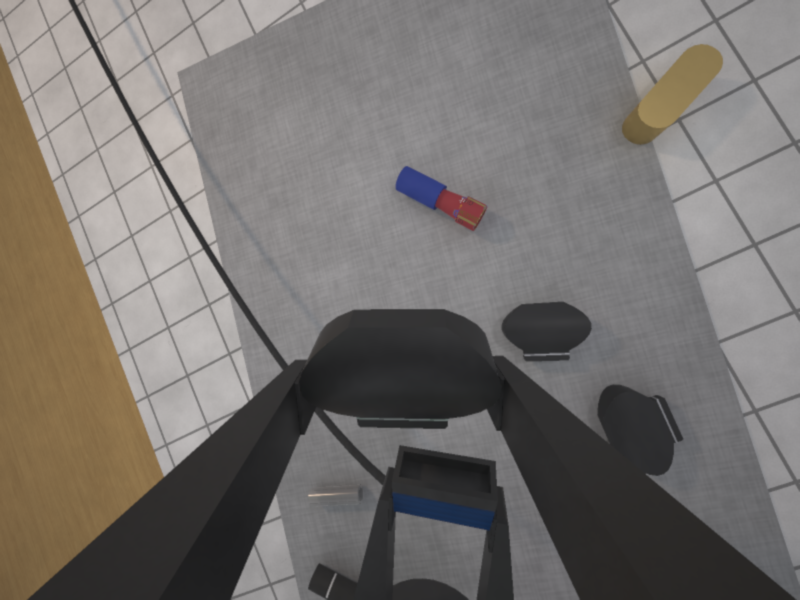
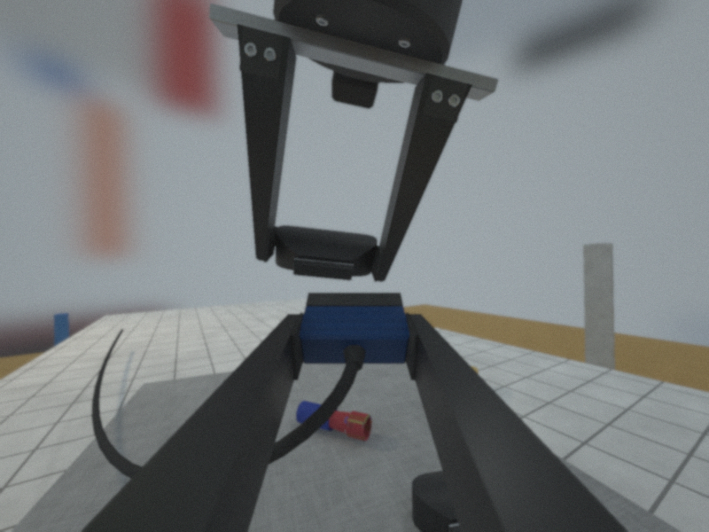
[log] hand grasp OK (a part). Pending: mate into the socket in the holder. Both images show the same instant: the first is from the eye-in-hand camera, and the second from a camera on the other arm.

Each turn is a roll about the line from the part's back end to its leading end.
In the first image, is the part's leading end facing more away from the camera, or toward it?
away
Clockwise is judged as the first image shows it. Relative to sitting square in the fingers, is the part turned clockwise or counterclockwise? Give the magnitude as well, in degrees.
clockwise, 4 deg
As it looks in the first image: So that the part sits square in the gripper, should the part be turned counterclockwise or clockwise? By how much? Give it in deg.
counterclockwise, 4 deg
